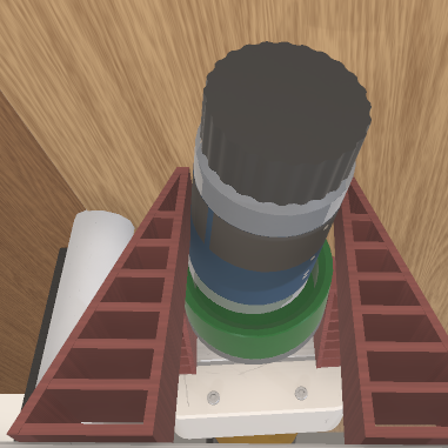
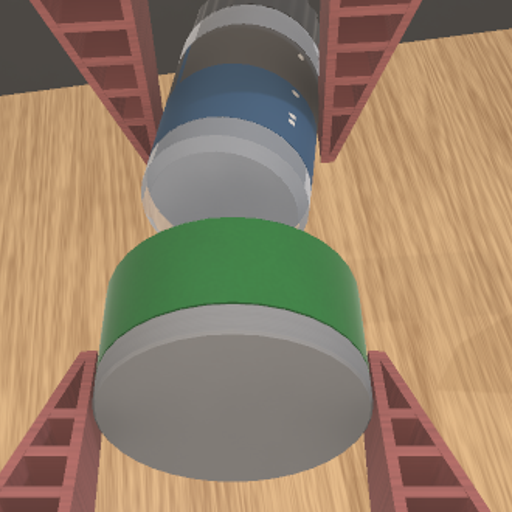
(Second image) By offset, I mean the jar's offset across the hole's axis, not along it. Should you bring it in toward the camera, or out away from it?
Out away from it
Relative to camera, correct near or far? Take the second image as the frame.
Far
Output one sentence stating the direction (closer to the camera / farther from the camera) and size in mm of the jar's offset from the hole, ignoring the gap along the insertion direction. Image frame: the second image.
The jar is 8 mm closer to the camera.
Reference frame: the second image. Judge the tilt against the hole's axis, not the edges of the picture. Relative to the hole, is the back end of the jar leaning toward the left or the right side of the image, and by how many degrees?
Toward the right side, 7 degrees
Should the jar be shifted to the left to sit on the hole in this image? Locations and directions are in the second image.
No
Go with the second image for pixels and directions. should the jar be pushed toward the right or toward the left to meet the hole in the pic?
toward the right
